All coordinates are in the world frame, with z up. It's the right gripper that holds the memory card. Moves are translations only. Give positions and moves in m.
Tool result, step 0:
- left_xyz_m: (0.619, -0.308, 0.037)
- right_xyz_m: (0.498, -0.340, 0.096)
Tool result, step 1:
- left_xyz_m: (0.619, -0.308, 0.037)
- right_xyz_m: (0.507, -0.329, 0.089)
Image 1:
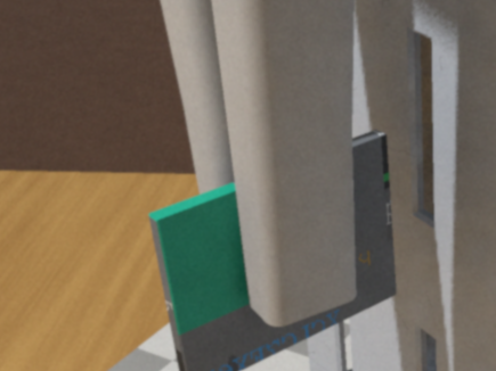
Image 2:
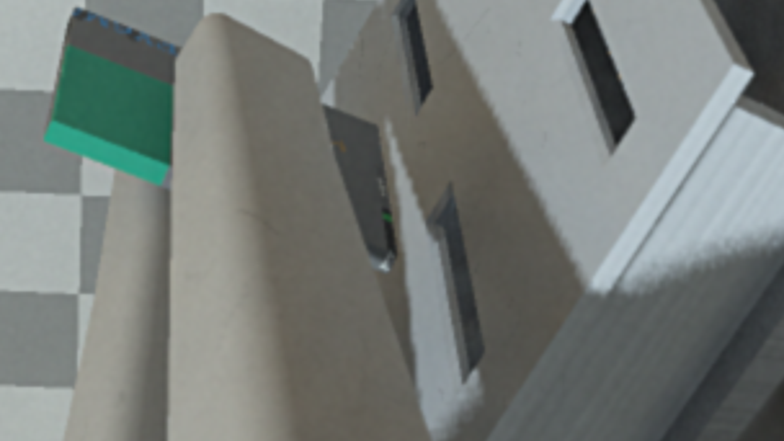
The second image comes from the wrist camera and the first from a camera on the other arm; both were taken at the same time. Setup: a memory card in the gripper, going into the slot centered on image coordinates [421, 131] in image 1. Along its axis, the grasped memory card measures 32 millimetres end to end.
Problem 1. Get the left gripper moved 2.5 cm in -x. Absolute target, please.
(0.594, -0.308, 0.037)
